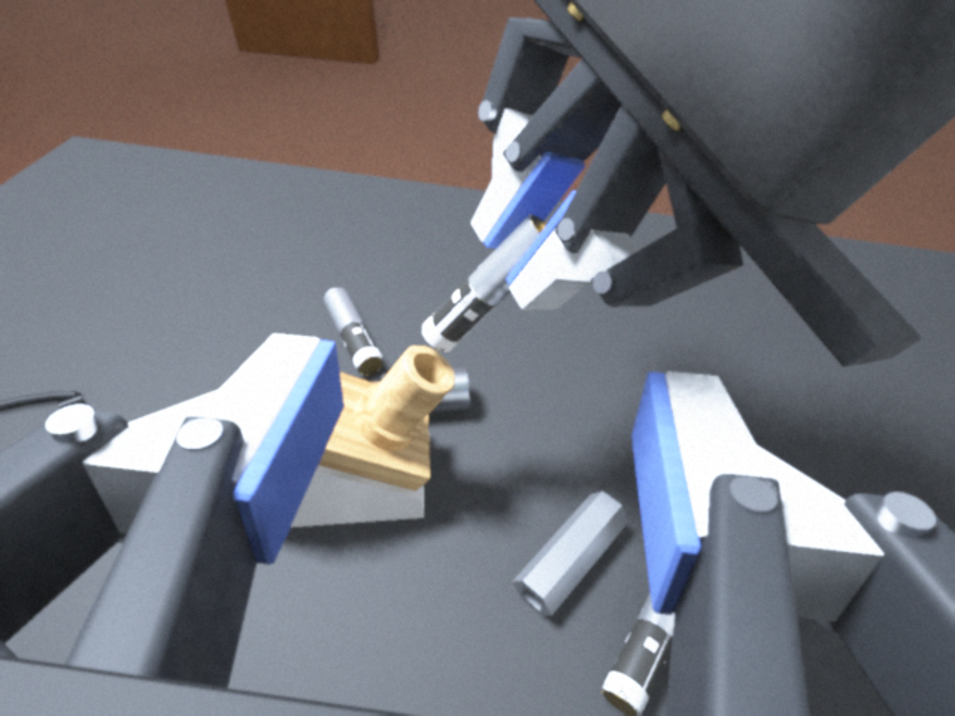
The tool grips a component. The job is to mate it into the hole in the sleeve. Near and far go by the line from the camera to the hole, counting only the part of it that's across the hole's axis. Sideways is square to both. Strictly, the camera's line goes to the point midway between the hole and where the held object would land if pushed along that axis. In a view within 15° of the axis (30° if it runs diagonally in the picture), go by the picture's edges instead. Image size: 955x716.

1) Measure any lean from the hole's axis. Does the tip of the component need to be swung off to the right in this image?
Yes.
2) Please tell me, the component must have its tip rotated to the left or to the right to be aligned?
To the right.
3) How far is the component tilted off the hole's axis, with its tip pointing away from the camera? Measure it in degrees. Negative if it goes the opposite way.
-5
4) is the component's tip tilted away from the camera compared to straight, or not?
no
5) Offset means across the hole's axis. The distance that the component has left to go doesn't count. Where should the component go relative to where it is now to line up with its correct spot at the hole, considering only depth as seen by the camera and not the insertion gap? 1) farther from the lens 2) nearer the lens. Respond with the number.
2
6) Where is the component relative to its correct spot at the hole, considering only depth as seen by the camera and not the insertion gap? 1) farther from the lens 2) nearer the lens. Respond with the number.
1
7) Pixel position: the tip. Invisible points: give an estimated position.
[436, 337]
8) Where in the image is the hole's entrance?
[430, 368]
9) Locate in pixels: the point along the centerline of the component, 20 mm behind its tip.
[482, 292]
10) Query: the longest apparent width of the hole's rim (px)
40
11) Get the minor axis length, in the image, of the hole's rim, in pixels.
25
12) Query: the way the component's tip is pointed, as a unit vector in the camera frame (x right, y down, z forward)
[-0.64, 0.58, 0.50]
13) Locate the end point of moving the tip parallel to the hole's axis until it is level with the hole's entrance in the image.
[430, 344]
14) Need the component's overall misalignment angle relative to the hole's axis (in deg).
7
